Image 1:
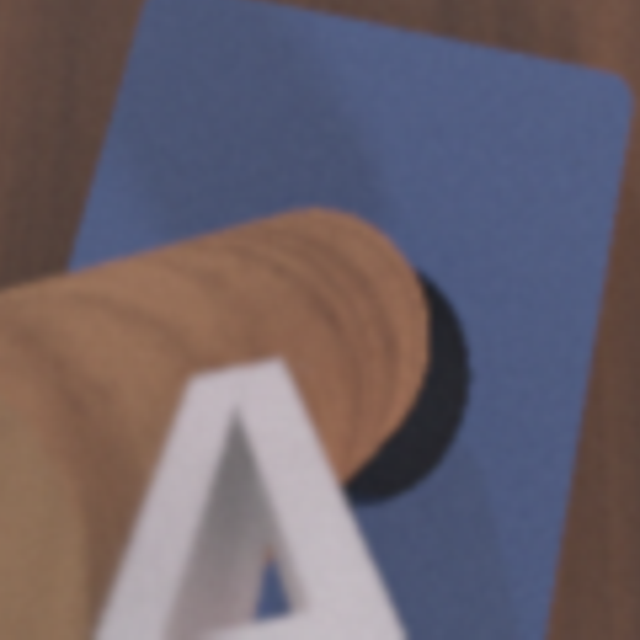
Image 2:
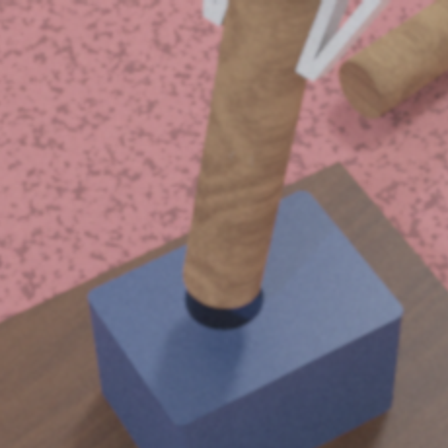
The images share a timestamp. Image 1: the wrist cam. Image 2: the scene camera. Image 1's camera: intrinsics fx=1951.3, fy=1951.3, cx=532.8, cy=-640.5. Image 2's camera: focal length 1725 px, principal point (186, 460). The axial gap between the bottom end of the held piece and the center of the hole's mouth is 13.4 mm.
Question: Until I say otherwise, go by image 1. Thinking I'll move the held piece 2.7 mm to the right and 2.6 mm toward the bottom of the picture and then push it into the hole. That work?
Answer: No. Tilt the held piece's tail end 4° to the right and 8° toward the top of the picture, pivoting on its tip. Then make that move, and guide it straight in.
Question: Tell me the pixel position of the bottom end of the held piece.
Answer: (311, 336)
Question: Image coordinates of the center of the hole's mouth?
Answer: (357, 376)
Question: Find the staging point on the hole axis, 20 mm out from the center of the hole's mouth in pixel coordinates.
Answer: (333, 370)
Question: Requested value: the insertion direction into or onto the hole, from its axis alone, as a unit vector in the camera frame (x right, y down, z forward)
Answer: [0.02, 0.48, 0.88]
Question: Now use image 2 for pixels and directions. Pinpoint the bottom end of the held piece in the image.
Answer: (222, 276)
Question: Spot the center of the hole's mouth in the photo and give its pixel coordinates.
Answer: (224, 298)
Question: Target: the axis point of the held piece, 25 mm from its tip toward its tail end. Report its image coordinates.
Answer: (236, 206)
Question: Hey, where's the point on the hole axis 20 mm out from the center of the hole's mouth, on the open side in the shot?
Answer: (222, 247)
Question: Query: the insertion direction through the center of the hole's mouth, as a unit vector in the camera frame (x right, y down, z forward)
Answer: [0.04, 0.53, 0.85]
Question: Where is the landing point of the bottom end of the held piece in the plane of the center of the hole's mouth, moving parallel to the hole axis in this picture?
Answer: (223, 310)
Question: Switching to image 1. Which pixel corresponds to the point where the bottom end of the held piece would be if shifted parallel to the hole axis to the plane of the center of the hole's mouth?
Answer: (328, 343)
